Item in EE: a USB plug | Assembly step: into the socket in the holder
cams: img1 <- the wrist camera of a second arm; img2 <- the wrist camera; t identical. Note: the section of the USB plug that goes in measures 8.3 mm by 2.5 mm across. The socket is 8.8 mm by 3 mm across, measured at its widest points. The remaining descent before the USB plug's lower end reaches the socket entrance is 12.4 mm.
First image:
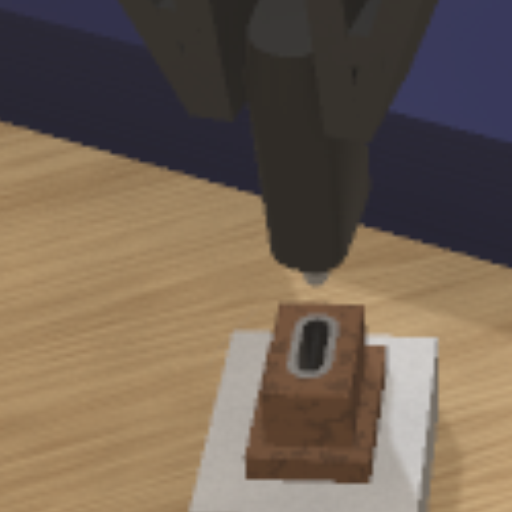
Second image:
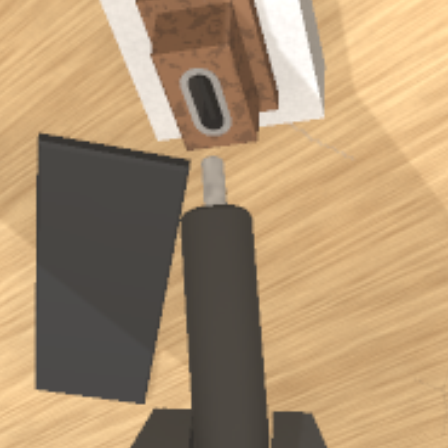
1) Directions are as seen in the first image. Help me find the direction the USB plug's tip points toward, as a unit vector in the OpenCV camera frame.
[0.01, 0.51, 0.86]

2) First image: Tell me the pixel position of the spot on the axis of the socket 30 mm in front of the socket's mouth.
(295, 118)

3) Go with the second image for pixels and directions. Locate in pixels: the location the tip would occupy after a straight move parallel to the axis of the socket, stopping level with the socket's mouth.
(219, 97)

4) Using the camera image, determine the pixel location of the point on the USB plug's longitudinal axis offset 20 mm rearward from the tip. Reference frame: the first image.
(312, 146)

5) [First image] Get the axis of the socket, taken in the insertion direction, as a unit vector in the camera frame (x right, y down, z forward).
[0.02, 0.78, 0.63]

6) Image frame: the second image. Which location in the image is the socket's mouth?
(206, 102)

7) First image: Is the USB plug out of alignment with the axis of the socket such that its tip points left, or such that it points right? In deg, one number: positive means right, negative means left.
1

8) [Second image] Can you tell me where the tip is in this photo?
(213, 171)

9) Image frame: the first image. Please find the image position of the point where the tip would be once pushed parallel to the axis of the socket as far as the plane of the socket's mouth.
(330, 343)

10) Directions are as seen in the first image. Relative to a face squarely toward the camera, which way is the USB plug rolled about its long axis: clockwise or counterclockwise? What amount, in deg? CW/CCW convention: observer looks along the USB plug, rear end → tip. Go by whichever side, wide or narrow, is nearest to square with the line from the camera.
23 degrees clockwise

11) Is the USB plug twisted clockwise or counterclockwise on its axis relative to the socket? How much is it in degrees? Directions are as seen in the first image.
12 degrees clockwise

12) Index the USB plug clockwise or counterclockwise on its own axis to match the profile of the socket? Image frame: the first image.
counterclockwise

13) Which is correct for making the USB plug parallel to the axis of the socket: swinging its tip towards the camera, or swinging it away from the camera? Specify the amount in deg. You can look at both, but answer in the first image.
20 degrees towards

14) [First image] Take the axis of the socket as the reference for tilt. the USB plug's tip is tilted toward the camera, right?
no

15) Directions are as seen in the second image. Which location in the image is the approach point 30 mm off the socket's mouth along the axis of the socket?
(187, 296)

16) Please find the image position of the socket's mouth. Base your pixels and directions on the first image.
(313, 345)

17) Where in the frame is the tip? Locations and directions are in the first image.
(324, 254)

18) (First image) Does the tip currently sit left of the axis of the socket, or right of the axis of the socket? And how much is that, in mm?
1.9 mm right

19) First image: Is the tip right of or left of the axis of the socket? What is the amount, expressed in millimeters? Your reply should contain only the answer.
1.9 mm right

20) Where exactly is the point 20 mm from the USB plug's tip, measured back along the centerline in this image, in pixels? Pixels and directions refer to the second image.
(225, 336)

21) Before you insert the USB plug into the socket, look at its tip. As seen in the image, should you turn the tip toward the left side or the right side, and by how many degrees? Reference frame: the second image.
The right side, 8 degrees

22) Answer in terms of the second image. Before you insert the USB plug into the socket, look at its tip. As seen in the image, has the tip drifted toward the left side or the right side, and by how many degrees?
The left side, 8 degrees

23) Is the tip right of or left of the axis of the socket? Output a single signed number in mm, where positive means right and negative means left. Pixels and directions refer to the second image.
1.6

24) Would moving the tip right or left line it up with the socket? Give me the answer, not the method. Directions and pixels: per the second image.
left
